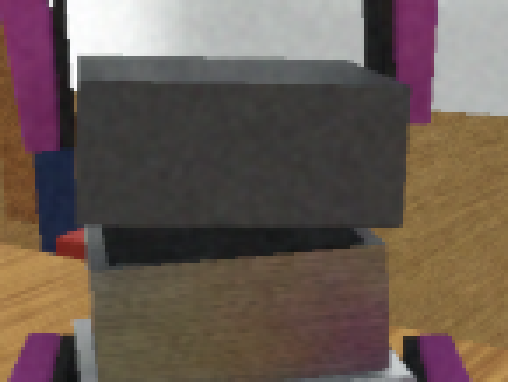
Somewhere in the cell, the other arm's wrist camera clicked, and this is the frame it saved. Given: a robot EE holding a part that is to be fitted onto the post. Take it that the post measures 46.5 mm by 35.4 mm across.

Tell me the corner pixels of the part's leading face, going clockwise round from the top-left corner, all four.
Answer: (75, 173), (342, 175), (402, 228), (75, 227)
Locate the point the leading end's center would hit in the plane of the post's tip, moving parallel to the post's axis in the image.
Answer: (225, 221)
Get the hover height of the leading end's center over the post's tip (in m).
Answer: 0.0041
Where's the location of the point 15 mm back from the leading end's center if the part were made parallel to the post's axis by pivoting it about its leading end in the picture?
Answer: (220, 113)
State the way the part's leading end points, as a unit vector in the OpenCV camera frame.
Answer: [-0.03, 0.99, 0.14]
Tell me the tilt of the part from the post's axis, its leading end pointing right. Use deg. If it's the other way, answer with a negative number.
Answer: -5
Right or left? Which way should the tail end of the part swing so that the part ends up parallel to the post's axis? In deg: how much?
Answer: 5° left
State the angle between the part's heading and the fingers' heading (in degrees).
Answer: 5
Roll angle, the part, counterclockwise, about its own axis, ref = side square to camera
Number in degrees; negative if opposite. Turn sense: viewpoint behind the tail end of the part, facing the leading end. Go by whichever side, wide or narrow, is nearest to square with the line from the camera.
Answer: 8
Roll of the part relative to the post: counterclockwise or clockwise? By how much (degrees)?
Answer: 1° clockwise
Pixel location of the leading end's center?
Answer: (224, 198)
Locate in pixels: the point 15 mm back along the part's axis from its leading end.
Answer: (227, 112)
